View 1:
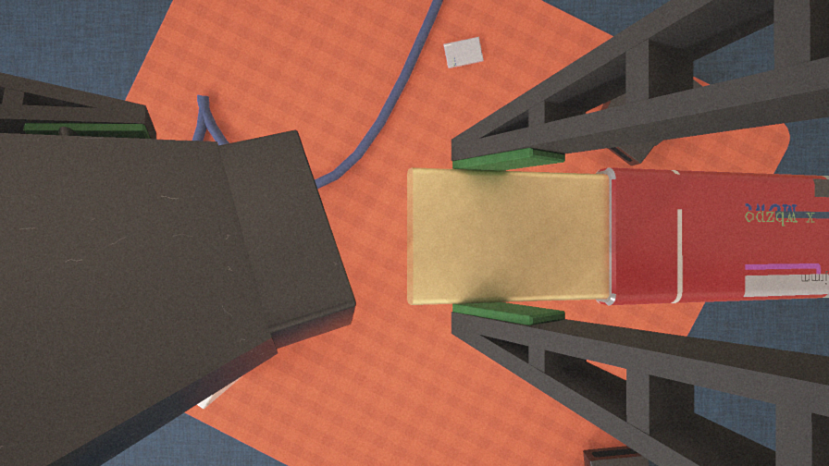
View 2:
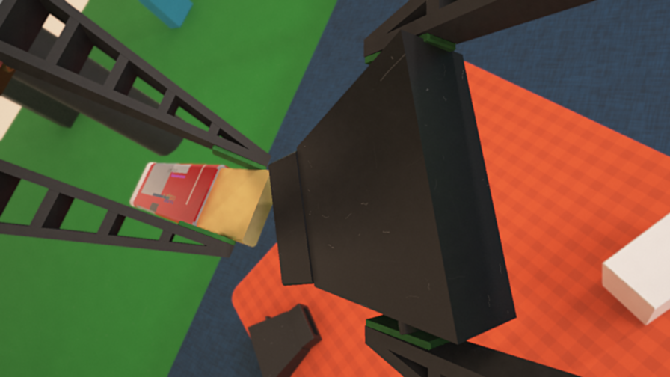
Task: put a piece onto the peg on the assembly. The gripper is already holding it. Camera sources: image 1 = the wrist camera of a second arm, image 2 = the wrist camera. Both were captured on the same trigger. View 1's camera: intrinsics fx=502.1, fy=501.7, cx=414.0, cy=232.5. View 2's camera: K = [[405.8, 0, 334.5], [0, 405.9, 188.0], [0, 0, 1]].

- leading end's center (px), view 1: (324, 227)
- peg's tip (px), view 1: (410, 236)
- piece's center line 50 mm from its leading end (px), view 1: (19, 309)
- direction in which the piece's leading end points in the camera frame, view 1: [0.92, -0.26, 0.29]
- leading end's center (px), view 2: (295, 222)
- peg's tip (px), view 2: (263, 208)
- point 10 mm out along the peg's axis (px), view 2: (279, 211)
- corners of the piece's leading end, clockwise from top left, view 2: (267, 163), (308, 165), (323, 278), (281, 286)
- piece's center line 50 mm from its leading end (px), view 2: (433, 185)
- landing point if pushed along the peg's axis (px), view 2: (269, 216)
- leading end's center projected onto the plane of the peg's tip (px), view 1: (406, 227)
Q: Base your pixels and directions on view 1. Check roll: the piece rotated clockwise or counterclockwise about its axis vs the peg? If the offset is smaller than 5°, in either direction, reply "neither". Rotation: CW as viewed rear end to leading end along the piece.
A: counterclockwise
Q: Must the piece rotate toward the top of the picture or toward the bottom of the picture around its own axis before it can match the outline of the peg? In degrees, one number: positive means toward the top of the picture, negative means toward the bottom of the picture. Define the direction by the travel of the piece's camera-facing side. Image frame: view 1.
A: -23
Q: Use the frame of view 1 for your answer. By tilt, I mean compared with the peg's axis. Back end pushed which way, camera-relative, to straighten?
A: Away from the camera.
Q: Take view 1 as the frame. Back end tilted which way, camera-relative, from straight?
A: Toward the camera.
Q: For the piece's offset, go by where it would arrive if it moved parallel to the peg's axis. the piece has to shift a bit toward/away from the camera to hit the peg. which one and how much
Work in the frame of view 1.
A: toward, 3.4 mm
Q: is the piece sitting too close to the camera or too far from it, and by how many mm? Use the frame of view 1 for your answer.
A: too far from the camera, 3.4 mm
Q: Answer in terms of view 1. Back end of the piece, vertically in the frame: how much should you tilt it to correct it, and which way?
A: 15°, up
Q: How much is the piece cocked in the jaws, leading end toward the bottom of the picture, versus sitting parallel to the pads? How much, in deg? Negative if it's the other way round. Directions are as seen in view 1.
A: -12
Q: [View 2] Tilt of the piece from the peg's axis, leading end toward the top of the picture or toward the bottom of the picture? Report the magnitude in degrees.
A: down, 16°
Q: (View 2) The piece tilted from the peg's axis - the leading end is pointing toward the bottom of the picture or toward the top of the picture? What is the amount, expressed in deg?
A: down, 16°
